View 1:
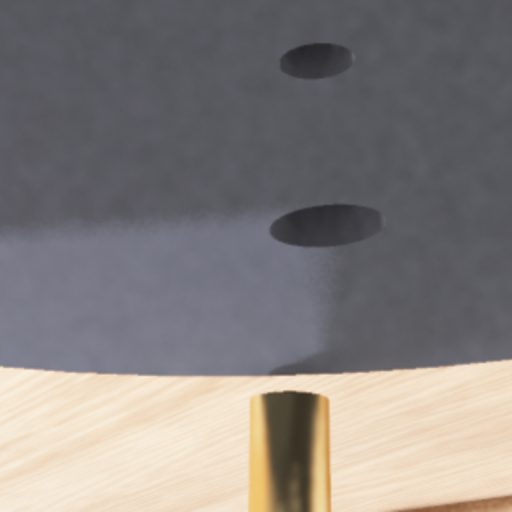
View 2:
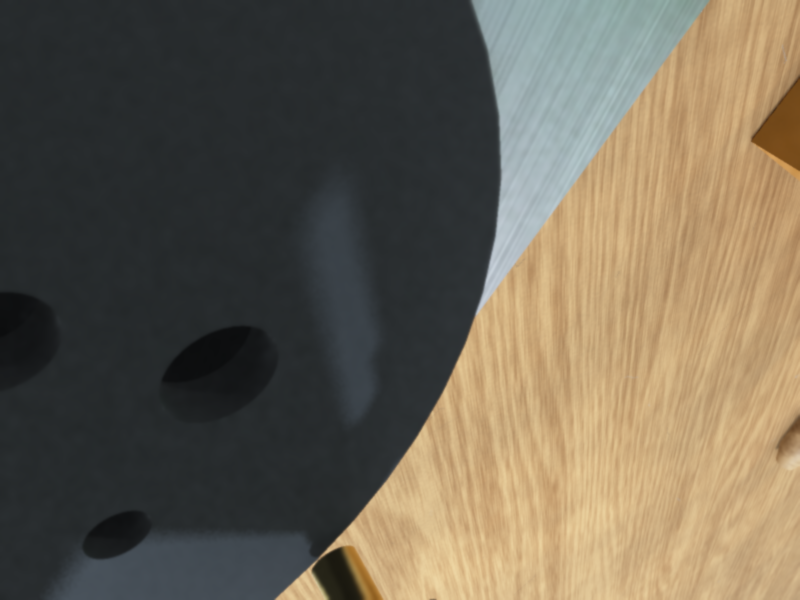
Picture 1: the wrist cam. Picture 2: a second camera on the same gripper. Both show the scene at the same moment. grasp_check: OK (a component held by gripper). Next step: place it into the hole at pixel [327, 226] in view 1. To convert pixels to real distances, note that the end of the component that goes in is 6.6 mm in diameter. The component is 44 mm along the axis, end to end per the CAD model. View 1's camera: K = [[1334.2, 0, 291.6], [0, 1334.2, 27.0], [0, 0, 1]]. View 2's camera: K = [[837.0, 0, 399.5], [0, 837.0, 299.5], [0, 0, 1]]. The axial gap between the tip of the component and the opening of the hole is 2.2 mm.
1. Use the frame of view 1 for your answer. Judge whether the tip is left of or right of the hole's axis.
left
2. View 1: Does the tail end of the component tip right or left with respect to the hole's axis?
left
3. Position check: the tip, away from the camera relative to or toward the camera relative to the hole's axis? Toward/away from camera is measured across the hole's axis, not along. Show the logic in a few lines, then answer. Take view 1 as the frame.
View 1: tip at [289, 400], hole at [327, 226]
View 2: tip at [333, 561], hole at [118, 535]
Let g be the gap along the axis, d the offset away from view 1's camera, and s the offset to the right in view 1
s ≈ -3.7 mm
In view 1 it looks 13.9 mm out along the axis: 0.94 g + 0.35 d + 0.01 s = 13.9
In view 2 it looks 23.1 mm across the axis (right is positive): 0.76 d + 0.65 s = 23.1
Solving: g = 2.3 mm, d = 33.6 mm
=> away
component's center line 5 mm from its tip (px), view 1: [289, 463]
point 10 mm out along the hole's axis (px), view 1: [342, 389]
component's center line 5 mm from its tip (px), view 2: [350, 593]
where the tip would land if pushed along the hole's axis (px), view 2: [325, 548]
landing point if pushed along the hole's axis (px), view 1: [287, 374]
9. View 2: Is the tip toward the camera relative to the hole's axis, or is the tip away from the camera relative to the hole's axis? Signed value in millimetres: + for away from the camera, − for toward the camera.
27.6
